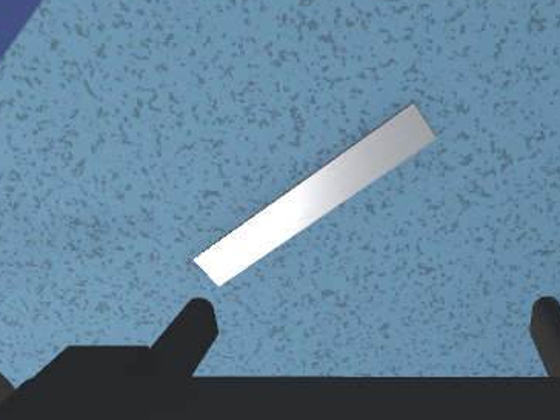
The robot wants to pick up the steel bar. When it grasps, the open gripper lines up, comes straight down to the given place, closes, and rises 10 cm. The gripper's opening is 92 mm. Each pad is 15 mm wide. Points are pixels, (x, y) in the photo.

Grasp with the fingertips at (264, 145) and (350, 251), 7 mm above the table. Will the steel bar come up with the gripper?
Yes
